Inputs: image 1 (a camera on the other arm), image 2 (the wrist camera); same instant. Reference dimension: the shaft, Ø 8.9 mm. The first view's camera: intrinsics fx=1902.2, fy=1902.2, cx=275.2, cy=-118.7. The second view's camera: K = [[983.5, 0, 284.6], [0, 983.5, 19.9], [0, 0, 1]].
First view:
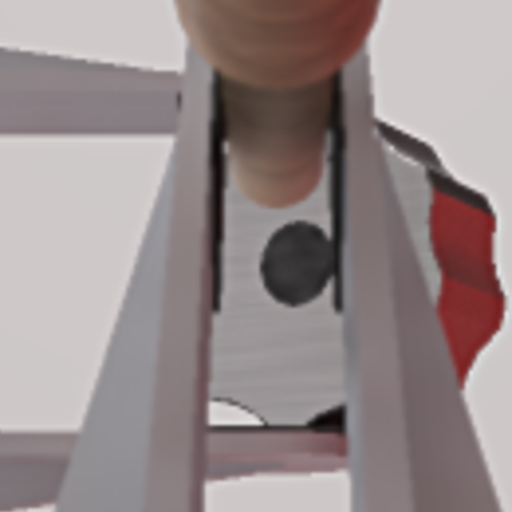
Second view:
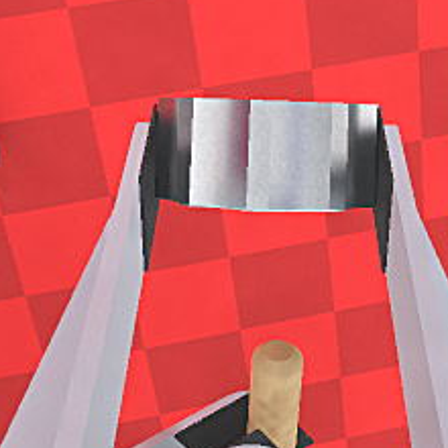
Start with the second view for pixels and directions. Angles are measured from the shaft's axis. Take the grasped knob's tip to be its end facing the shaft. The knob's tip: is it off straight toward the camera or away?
Toward, by 30.3°.
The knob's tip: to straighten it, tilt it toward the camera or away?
Away, by 30.3°.
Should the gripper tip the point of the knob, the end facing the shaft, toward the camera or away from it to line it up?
Away from it
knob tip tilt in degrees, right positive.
1.9
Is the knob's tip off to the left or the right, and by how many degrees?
The right, 1.9°
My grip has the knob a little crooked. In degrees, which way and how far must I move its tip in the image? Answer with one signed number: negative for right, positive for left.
1.9°
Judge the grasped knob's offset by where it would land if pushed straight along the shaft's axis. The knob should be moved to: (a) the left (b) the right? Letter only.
b
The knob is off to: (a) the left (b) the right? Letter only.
a
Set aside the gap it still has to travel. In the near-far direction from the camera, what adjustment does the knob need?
Move it nearer the camera.
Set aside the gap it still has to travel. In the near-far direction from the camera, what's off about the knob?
It's too far from the camera.
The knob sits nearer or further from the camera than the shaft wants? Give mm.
Further, 2.0 mm.
